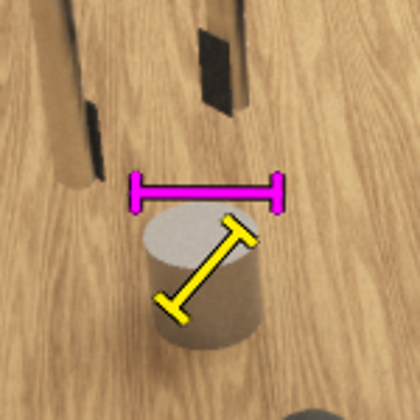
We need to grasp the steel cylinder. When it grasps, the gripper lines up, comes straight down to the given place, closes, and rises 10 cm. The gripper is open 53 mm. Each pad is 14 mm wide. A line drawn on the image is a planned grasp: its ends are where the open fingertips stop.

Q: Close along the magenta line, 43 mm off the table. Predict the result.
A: The fingers miss it, and close on air.
